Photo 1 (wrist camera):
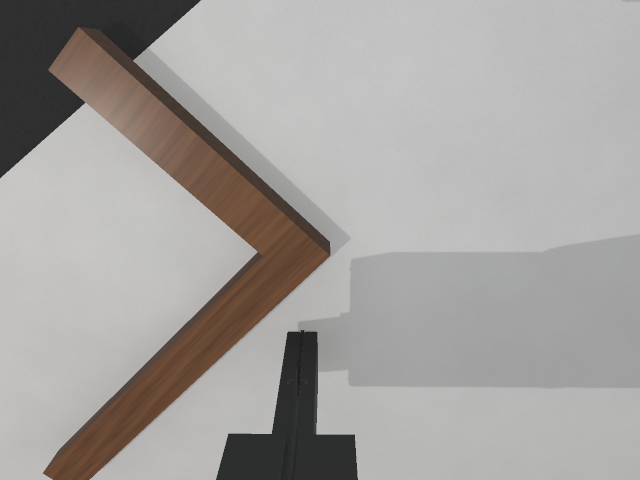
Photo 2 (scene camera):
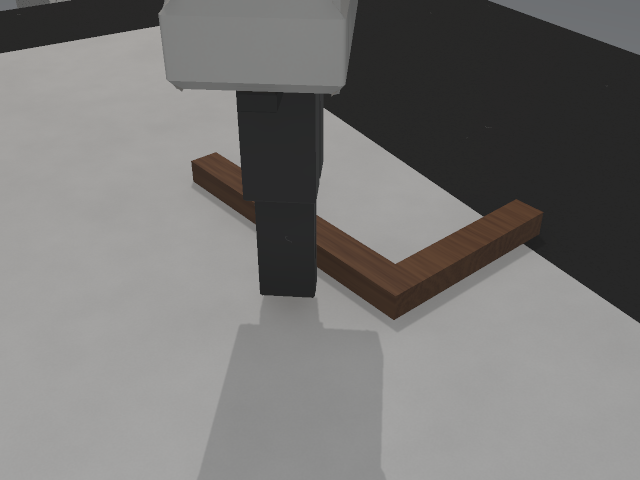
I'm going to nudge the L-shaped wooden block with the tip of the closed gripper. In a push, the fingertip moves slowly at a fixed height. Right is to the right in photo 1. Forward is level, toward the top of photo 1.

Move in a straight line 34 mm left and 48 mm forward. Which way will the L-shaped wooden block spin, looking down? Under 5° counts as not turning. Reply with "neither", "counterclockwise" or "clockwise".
counterclockwise

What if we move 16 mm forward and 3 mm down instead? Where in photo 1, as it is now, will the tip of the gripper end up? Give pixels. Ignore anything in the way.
(303, 315)
